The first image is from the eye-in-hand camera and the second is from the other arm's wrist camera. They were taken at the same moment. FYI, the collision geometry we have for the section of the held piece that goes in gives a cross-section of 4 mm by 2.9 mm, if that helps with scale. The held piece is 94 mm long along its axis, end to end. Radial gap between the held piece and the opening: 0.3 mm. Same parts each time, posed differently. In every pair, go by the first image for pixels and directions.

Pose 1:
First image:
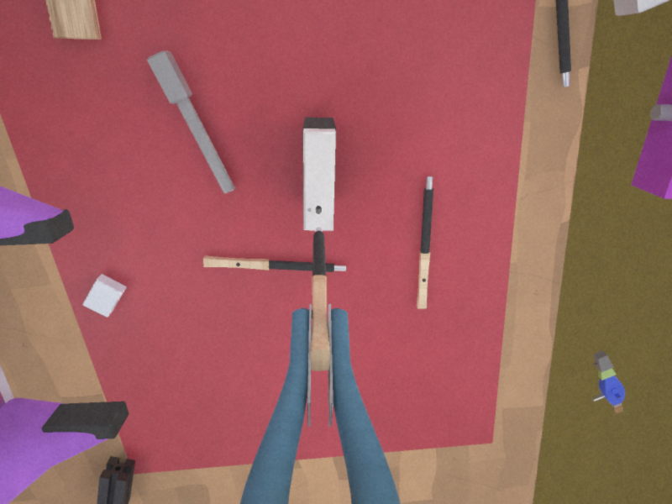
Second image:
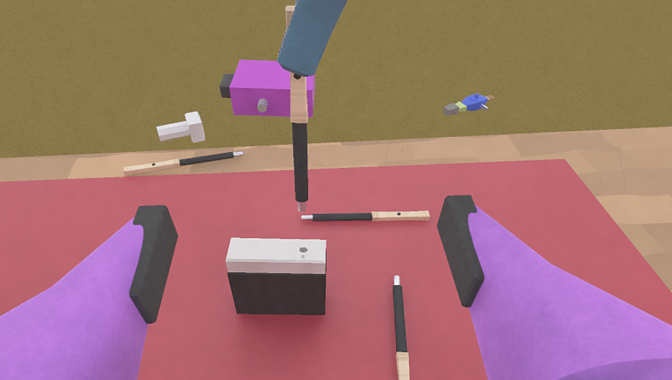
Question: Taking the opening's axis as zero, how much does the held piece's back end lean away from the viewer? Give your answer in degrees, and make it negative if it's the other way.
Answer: 0
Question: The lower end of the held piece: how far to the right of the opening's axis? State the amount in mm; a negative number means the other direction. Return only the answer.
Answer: 0
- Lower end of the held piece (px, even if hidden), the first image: (318, 230)

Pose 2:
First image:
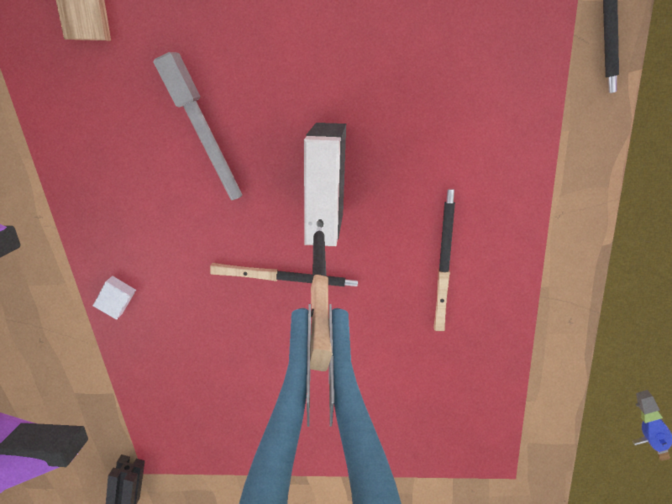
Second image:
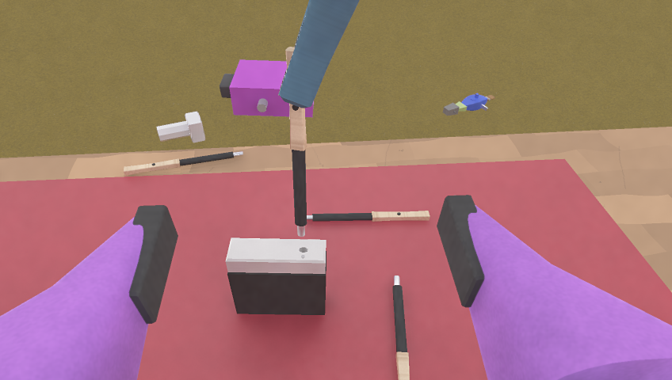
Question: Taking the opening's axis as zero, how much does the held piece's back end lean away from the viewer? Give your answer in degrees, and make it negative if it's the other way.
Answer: -2
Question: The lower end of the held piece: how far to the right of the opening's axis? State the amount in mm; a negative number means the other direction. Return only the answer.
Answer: 0
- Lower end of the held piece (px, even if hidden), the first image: (318, 230)

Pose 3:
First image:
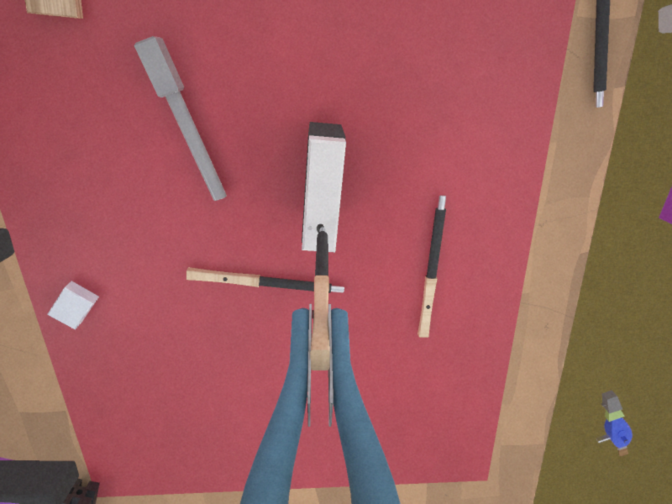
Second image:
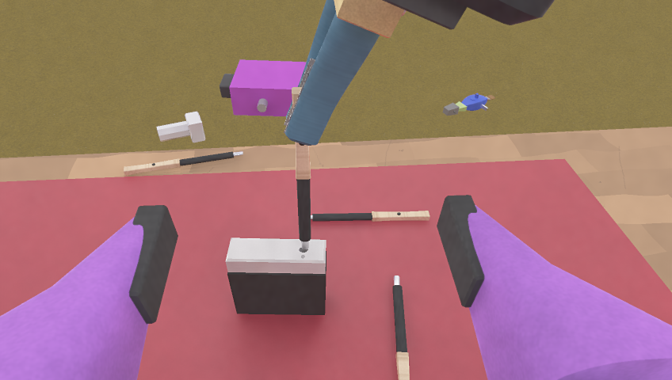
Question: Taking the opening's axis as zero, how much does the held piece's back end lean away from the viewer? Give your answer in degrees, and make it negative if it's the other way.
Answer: 0
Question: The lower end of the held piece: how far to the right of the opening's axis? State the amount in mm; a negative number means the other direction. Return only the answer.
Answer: 1
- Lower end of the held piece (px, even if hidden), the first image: (322, 230)
